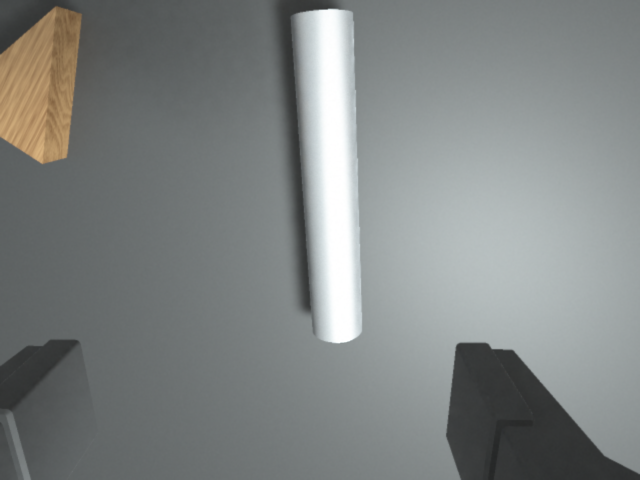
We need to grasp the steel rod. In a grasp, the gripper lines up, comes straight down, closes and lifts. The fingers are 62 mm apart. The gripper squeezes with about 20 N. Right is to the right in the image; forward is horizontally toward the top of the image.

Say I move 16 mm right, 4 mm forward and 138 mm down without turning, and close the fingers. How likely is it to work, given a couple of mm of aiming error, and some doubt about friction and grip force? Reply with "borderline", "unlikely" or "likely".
likely
